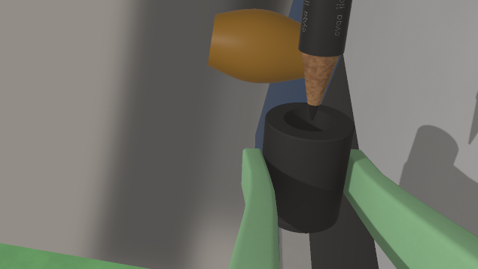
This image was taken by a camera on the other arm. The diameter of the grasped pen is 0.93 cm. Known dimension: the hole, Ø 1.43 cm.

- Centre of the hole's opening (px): [309, 119]
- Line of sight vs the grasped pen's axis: 64°
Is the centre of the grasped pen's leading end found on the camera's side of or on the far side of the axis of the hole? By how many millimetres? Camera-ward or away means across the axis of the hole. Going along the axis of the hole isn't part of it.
Camera's side, 23.8 mm
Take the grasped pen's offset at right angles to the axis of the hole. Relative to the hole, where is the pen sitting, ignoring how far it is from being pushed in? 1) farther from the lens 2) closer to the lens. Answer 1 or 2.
2
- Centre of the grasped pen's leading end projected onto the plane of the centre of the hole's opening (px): [305, 163]
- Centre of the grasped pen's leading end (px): [311, 119]
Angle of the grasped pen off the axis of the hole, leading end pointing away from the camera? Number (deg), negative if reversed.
0
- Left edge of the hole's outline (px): [283, 116]
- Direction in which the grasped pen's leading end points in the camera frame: [0.01, 0.90, 0.44]
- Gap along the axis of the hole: 11.5 mm
